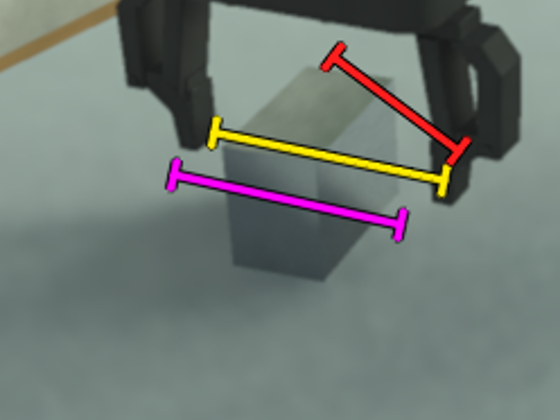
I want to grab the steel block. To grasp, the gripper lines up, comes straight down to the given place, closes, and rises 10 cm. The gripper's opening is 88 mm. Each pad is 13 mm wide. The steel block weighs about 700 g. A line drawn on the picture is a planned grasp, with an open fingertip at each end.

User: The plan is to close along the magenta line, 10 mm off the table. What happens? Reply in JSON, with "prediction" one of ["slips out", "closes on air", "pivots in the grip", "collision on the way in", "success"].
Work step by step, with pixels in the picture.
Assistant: Open fingertips: [173, 174] and [400, 224]
Way in: clear.
The fingers overlap it by 34 mm from their tips.
Width at the pads: 32 mm
Once gripped, the pads press on it head-on.
Weight: about 700 g
Center of mass: [314, 170], 3 mm horizontally from the middle of where it's gripped
The pads can hold that.
Answer: {"prediction": "success"}
